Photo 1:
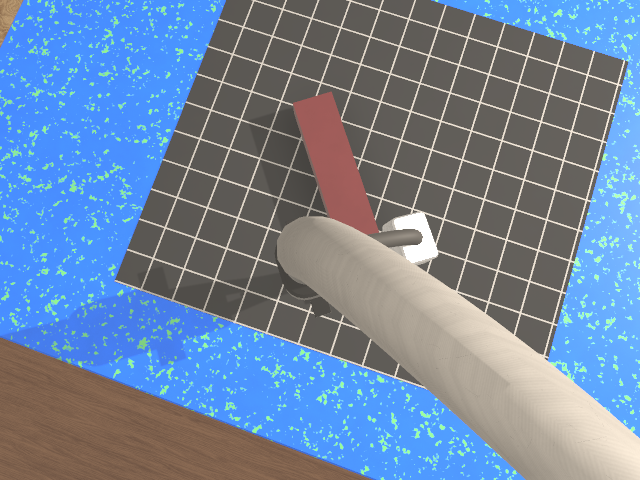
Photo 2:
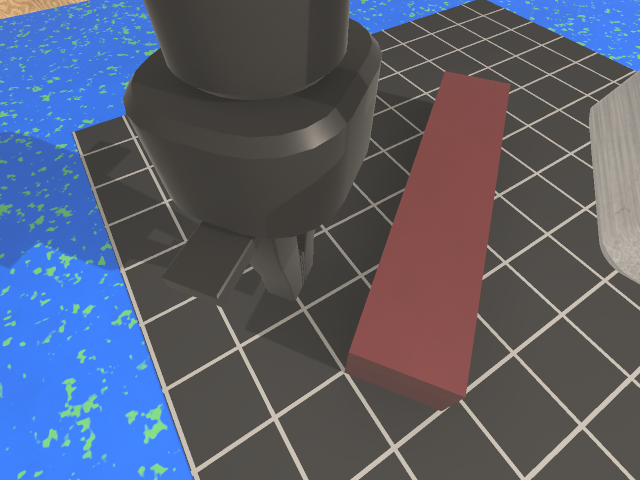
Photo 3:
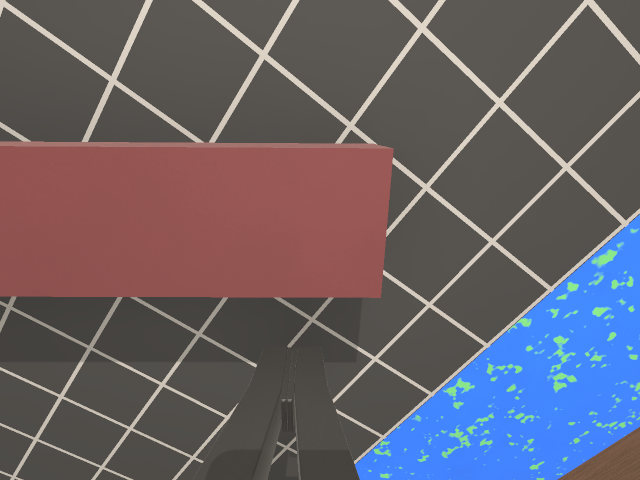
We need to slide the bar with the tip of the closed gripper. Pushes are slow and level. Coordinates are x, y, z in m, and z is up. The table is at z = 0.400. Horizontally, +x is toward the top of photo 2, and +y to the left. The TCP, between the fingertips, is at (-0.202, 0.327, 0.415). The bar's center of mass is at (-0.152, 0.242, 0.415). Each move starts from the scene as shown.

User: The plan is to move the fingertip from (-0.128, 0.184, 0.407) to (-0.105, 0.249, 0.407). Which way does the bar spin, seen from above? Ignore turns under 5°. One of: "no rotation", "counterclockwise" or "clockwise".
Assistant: counterclockwise

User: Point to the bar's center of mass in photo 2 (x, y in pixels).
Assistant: (443, 199)

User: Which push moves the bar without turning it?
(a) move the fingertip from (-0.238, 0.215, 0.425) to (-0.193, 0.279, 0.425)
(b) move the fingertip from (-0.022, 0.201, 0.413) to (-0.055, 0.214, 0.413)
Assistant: (b)

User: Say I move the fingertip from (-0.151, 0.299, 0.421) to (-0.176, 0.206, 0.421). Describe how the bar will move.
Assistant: It slides, and turns counterclockwise by about 25° (seen from above).

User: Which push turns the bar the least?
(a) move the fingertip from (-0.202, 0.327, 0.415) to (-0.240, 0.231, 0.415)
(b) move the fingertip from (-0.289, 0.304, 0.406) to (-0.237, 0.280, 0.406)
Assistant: (b)

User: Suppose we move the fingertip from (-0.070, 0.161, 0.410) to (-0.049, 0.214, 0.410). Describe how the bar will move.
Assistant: It slides, and turns counterclockwise by about 15° (seen from above).

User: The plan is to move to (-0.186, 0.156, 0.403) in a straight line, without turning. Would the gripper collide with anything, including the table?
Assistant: Yes
